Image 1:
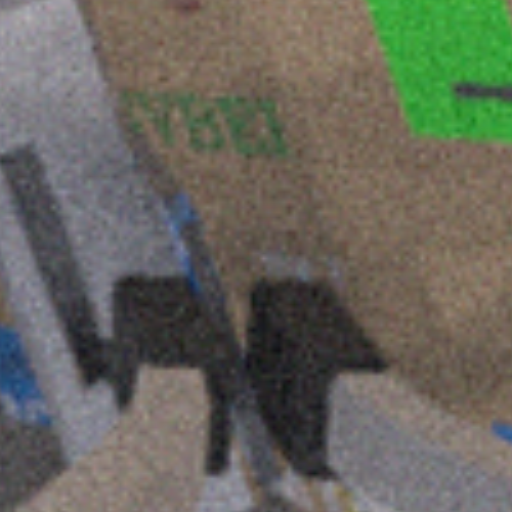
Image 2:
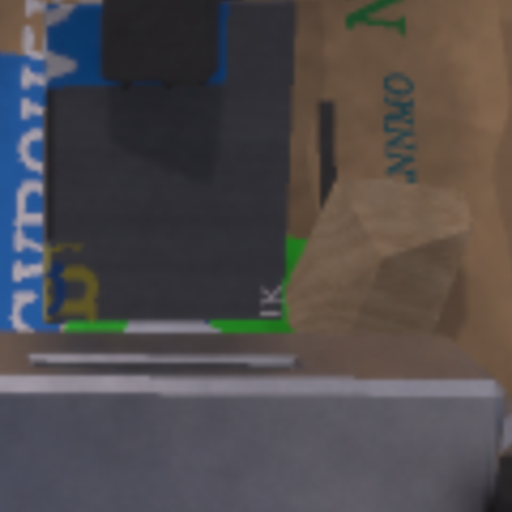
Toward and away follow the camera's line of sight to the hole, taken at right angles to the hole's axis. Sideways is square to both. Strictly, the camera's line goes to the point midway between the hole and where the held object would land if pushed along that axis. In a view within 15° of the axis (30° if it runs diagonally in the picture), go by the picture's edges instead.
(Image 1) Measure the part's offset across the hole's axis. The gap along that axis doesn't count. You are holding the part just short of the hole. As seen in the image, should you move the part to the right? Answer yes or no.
No
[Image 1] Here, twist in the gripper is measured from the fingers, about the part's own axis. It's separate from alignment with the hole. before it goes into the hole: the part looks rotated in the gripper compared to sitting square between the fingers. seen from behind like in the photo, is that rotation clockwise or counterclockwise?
counterclockwise
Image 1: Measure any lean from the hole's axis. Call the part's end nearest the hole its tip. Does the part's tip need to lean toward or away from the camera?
It needs to lean toward the camera.
